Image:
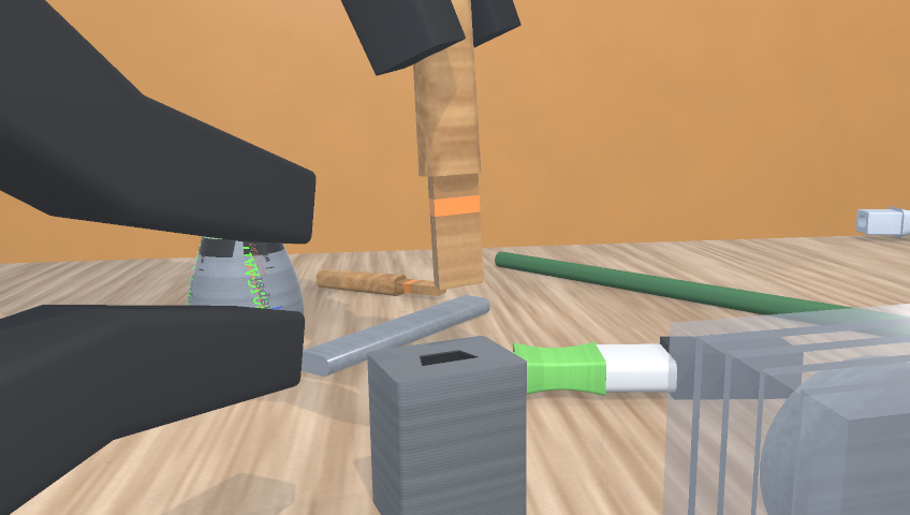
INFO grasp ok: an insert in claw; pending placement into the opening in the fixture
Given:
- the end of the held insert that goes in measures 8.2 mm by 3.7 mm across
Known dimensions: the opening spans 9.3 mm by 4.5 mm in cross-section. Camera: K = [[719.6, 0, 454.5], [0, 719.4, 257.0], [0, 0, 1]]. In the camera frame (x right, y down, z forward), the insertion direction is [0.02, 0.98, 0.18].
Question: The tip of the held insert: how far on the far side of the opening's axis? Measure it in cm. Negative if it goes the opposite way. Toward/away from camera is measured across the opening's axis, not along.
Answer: 0.33

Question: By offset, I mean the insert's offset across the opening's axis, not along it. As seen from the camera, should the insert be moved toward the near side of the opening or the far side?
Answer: near

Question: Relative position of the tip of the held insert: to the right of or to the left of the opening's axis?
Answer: right

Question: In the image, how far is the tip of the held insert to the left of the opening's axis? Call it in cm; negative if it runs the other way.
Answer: -0.20

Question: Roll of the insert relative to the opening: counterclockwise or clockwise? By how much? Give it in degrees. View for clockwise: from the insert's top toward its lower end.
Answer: counterclockwise, 7°

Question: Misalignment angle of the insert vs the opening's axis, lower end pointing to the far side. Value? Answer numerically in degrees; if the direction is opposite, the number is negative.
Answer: -1

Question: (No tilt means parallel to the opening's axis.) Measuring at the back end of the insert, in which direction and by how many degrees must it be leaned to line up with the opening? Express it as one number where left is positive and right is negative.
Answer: -2°

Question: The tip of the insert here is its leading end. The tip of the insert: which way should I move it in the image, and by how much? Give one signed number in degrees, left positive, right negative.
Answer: 2°

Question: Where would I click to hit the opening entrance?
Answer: (445, 357)

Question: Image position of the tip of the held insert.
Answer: (456, 285)

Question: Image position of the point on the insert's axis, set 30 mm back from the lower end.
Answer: (445, 94)

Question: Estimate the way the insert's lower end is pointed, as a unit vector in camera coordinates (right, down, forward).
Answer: [0.06, 0.99, 0.16]

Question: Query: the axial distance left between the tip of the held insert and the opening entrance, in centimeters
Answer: 1.10 cm

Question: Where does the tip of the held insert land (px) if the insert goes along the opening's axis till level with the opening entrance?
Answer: (457, 350)
